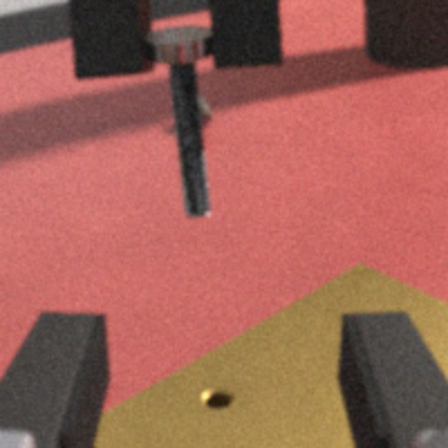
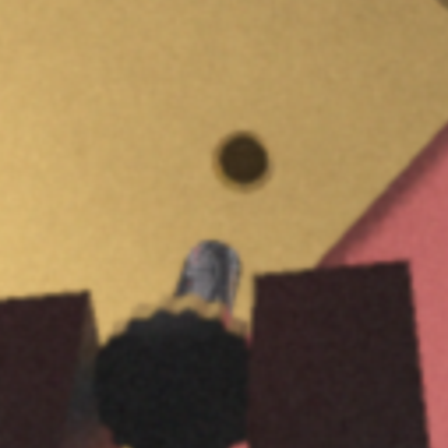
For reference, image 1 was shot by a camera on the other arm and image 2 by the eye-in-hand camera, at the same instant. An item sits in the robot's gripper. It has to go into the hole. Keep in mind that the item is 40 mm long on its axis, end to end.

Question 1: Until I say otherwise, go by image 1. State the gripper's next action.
It's lined up and straight, so slide it straight in.
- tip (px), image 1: (197, 212)
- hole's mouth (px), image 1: (218, 398)
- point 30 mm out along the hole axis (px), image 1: (207, 301)
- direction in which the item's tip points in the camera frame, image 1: [0.08, 0.88, 0.48]
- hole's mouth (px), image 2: (243, 161)
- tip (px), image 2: (213, 265)
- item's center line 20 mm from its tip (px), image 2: (197, 320)
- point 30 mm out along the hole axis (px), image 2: (228, 214)
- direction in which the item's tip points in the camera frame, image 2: [-0.06, -0.28, 0.96]
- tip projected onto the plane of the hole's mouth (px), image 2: (242, 161)
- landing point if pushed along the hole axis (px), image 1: (218, 398)

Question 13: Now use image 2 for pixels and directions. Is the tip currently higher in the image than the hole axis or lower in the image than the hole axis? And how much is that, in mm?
0.0 mm
